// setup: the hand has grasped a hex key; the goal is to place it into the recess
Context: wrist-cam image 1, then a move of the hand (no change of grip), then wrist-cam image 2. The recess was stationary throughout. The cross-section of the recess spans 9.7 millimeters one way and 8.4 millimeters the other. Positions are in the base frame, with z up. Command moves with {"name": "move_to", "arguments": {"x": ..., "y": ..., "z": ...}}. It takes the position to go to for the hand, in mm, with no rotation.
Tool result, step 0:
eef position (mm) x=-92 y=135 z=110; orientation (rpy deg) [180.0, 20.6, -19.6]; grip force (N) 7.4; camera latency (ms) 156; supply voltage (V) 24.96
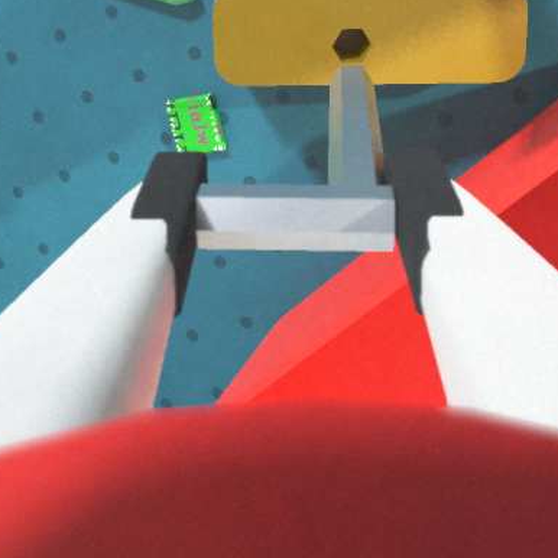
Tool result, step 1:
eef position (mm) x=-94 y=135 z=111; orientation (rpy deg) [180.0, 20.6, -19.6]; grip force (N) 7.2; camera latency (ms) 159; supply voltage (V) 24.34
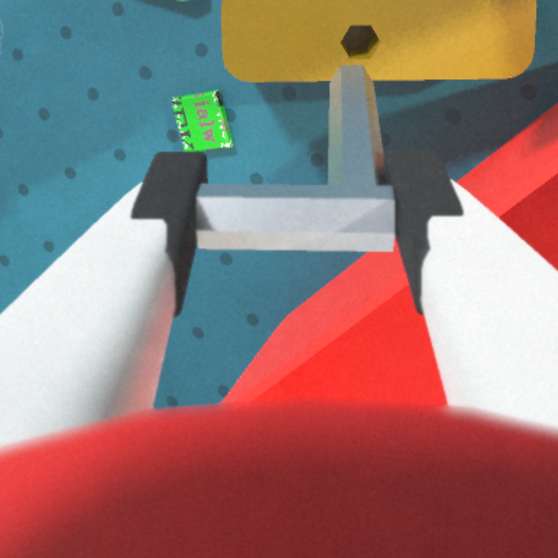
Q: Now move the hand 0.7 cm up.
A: {"name": "move_to", "arguments": {"x": -94, "y": 135, "z": 118}}
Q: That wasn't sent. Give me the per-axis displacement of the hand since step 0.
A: x=-2 y=0 z=1
